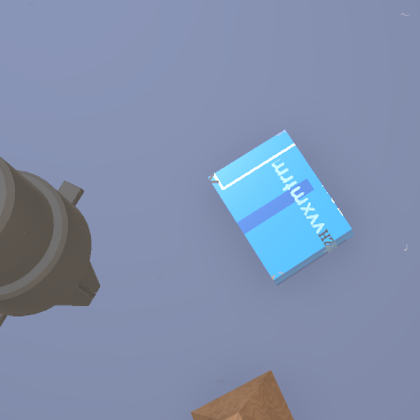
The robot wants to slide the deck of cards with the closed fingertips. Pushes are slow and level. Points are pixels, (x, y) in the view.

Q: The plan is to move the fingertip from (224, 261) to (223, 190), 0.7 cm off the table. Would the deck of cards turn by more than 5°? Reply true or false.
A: true
